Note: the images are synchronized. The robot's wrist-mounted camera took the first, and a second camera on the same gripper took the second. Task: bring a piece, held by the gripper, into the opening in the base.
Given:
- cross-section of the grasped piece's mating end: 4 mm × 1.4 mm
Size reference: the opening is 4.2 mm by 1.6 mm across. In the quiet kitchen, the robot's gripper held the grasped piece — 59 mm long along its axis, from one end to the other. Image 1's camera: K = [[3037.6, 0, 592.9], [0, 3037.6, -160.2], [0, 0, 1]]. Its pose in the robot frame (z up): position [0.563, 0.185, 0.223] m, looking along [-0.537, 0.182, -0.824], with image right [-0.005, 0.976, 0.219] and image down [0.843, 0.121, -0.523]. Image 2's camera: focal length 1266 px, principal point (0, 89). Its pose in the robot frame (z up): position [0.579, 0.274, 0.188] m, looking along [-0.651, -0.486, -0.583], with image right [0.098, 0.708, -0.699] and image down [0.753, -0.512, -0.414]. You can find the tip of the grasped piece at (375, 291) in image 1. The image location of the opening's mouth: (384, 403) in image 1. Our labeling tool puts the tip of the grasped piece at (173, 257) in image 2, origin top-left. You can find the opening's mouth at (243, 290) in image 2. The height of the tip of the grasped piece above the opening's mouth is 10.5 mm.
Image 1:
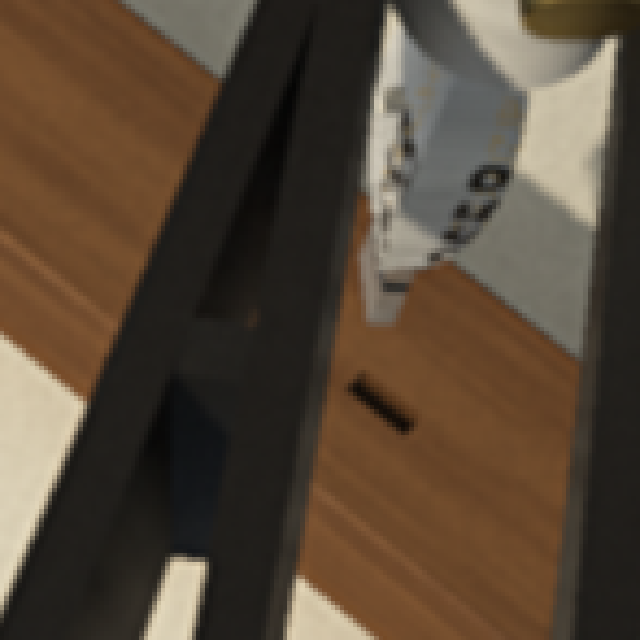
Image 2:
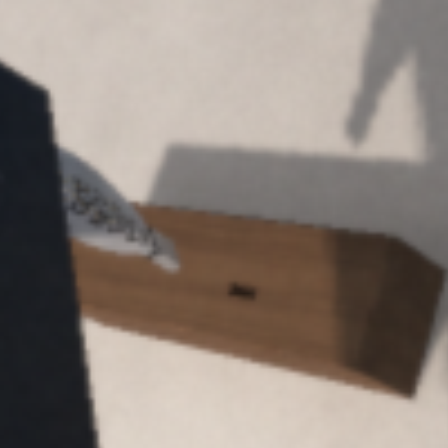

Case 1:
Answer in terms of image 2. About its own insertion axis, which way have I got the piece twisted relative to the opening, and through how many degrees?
Clockwise, through 46 degrees.
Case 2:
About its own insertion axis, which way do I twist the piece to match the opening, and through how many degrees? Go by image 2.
Counterclockwise, through 46 degrees.
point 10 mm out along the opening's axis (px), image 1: (415, 332)
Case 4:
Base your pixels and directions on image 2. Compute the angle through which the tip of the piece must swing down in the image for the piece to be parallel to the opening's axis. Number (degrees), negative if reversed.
-2
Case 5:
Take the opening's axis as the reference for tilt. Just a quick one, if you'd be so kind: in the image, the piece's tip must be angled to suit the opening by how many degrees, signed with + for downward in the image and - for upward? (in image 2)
-2°
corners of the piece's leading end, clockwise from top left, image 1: (359, 257), (384, 257), (392, 325), (366, 326)
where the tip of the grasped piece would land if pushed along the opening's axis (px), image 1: (345, 367)
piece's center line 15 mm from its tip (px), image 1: (430, 156)
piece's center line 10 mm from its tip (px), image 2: (119, 224)
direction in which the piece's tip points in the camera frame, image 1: [-0.23, 0.56, 0.80]
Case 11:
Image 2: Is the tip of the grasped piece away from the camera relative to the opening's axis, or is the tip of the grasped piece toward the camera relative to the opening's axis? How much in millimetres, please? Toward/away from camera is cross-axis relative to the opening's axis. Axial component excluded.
3 mm away
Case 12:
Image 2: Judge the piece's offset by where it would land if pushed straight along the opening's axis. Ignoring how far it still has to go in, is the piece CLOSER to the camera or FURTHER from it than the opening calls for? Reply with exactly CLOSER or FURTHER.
FURTHER
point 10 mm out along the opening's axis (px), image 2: (193, 263)
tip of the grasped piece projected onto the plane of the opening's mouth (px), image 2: (225, 285)
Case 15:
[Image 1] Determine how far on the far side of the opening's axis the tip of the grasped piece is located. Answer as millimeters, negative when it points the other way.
1
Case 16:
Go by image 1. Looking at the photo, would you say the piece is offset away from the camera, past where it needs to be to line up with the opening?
Yes
